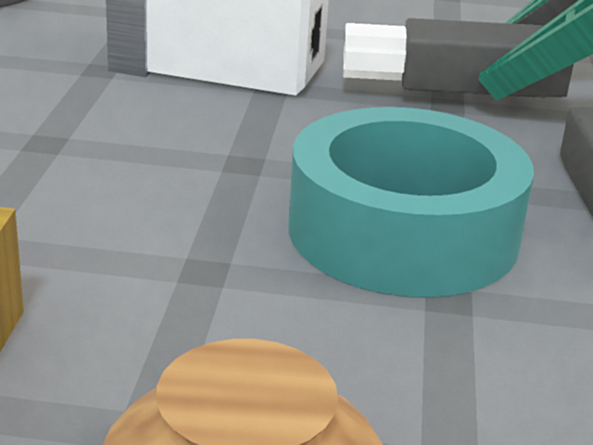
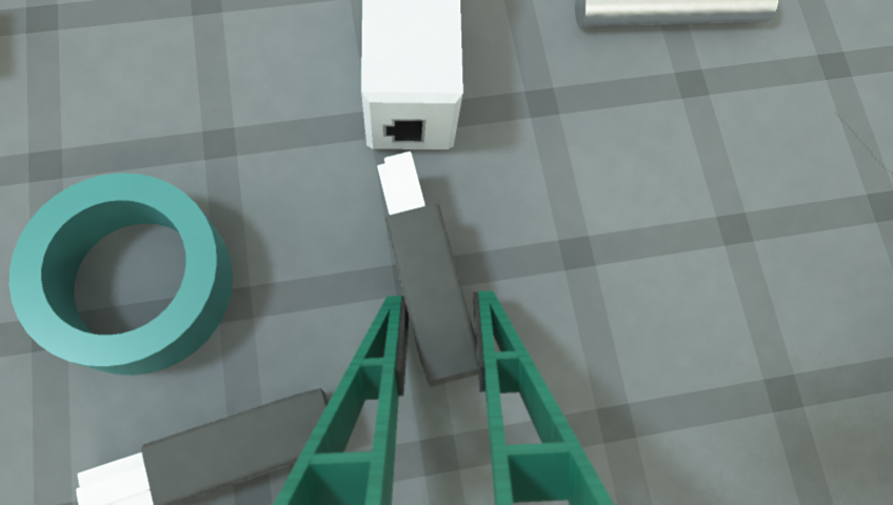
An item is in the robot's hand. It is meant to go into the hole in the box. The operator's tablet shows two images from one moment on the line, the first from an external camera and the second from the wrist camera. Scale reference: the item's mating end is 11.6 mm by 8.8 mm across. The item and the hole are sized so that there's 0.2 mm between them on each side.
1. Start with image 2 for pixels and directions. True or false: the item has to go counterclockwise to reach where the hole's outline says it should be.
False.
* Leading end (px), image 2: (399, 163)
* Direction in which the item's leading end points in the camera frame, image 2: [-0.25, -0.93, 0.27]
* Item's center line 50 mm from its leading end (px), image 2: (449, 353)
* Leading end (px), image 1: (344, 50)
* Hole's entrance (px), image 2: (408, 131)
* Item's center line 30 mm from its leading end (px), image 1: (464, 57)
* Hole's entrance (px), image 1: (316, 33)
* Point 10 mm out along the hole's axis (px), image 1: (355, 39)
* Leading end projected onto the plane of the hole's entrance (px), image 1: (313, 45)
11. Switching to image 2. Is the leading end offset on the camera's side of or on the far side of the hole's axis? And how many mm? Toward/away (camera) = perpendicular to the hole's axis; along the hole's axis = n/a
Far side, 2.5 mm
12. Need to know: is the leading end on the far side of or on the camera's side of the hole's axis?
Far side
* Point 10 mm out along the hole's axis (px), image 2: (408, 167)
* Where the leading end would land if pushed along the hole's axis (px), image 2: (399, 135)
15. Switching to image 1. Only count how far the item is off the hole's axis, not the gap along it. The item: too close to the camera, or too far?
Too close
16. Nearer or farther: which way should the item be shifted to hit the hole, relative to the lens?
Farther
